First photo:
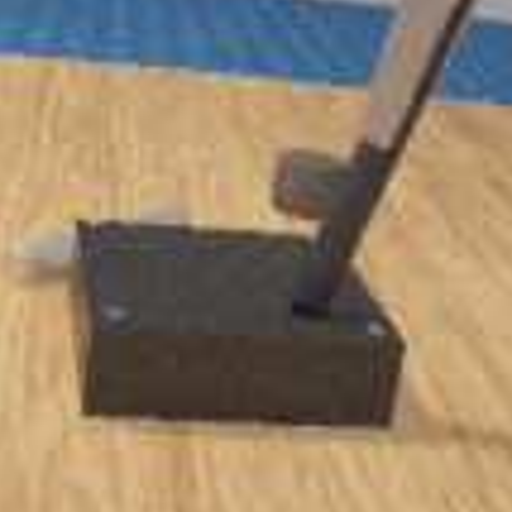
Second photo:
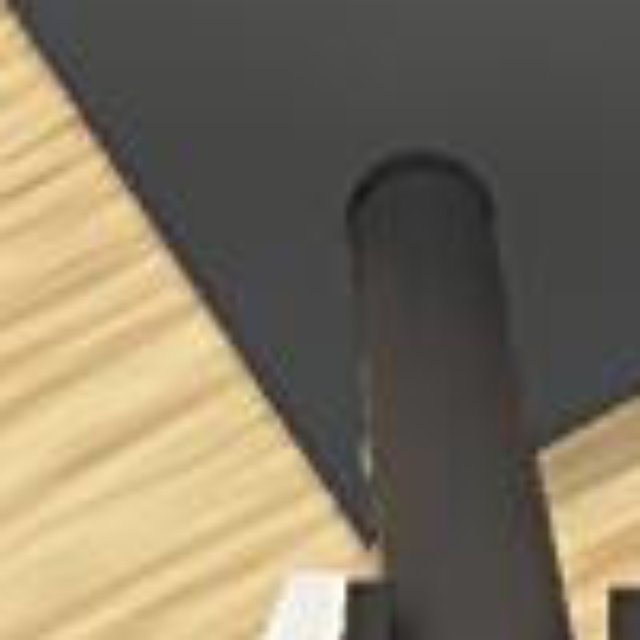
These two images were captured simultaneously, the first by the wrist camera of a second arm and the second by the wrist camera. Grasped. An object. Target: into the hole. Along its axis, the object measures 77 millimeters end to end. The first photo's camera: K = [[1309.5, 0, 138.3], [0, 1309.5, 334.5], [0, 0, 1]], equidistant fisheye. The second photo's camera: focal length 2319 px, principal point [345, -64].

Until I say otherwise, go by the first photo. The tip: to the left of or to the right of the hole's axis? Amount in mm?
0.7 mm left
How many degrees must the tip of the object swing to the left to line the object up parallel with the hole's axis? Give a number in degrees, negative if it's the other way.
-16
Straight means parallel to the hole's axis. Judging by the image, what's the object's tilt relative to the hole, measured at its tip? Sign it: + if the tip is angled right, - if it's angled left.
-16°
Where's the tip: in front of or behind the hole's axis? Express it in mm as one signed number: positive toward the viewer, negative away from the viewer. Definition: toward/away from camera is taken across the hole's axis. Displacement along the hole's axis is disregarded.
-0.2
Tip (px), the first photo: [307, 300]
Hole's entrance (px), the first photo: [309, 311]
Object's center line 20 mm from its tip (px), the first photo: [345, 221]
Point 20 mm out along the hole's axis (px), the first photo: [322, 225]
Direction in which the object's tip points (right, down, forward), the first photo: [-0.37, 0.85, 0.37]
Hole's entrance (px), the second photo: [420, 227]
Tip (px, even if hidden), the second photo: [419, 227]
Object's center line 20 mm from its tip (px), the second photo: [445, 402]
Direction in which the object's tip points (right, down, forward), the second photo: [-0.05, -0.42, 0.91]
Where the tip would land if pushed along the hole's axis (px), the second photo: [420, 217]
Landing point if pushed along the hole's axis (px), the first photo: [306, 310]
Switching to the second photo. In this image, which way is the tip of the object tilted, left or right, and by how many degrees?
Left, 8 degrees
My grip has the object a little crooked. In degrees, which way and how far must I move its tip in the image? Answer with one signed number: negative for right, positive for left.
-8°
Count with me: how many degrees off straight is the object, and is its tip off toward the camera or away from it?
14 degrees, toward the camera.
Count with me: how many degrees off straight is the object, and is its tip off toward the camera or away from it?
14 degrees, toward the camera.
